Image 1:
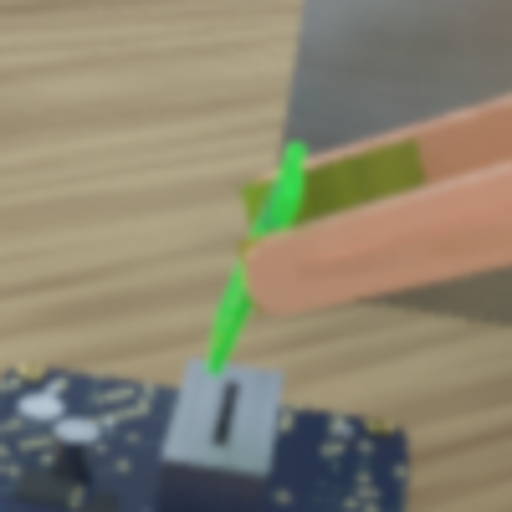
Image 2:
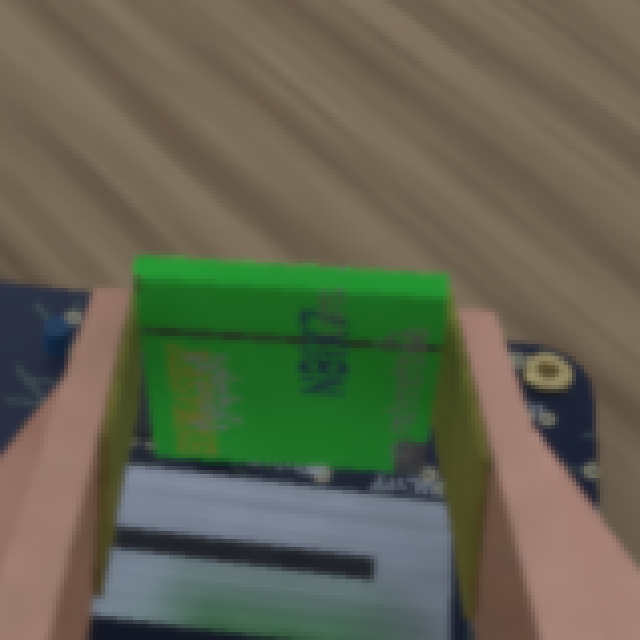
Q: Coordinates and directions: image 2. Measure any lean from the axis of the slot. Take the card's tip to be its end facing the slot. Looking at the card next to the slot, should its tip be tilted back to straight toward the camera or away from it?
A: Its tip should be tilted back toward the camera.
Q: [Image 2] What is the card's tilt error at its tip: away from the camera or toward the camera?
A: The tip is off by 15° away from the camera.
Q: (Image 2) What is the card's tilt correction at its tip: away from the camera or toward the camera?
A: The tip needs 15° toward the camera.
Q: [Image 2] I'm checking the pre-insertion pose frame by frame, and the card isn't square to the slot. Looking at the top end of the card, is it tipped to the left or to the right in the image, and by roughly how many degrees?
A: To the left, about 2°
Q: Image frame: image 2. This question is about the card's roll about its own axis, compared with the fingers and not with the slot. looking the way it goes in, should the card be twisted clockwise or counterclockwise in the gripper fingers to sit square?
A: counterclockwise
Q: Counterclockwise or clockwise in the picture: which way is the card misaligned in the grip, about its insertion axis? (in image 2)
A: clockwise
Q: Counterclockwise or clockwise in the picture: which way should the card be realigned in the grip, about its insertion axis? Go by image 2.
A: counterclockwise
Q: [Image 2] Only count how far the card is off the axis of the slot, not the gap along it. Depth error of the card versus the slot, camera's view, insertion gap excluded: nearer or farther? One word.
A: farther
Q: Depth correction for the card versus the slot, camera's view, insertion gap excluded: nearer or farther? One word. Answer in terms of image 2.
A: nearer
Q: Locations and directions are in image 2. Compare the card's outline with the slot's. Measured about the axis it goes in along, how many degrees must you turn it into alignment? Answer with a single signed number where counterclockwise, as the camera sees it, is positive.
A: -2 degrees
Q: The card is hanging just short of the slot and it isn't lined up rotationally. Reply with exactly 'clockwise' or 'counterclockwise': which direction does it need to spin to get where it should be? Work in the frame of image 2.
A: clockwise
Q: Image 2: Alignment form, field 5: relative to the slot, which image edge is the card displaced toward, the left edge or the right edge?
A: Right edge
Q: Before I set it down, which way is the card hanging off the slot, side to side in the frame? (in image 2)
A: Right
